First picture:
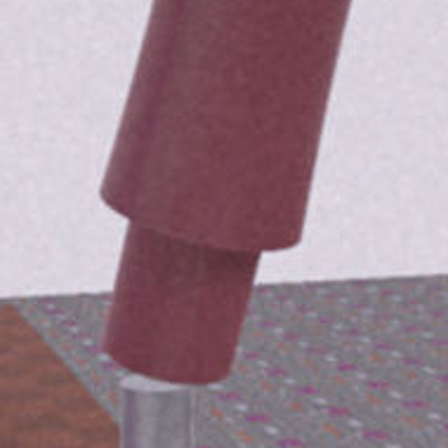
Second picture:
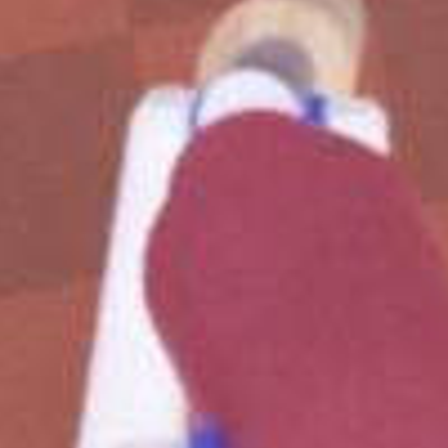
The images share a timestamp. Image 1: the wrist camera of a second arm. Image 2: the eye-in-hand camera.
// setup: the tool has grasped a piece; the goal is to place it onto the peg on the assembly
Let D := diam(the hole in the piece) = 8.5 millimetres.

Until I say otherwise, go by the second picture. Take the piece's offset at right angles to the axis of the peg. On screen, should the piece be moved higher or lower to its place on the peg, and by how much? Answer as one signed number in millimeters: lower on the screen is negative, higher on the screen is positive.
+4.9 mm
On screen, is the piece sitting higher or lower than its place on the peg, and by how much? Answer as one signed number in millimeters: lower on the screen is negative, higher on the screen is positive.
-4.9 mm
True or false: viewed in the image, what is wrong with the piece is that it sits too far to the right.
True
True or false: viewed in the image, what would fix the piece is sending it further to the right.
False
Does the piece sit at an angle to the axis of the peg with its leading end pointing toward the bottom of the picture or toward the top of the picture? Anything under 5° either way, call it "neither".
up
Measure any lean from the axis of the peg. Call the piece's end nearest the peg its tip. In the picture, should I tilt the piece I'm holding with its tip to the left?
No
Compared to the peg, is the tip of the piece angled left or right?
Left.
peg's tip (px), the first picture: (156, 382)
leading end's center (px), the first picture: (166, 355)
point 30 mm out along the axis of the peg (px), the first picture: (155, 99)
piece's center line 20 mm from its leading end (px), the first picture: (210, 171)
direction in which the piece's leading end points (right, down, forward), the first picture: [-0.22, 0.93, 0.30]
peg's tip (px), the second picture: (248, 122)
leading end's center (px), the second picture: (254, 192)
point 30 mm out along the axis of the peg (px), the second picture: (219, 173)
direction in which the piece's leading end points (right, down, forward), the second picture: [-0.25, -0.21, 0.95]
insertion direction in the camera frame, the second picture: [-0.04, -0.02, 1.00]
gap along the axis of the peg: 4.0 mm
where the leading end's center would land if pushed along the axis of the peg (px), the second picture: (257, 185)
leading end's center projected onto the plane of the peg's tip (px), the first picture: (166, 393)
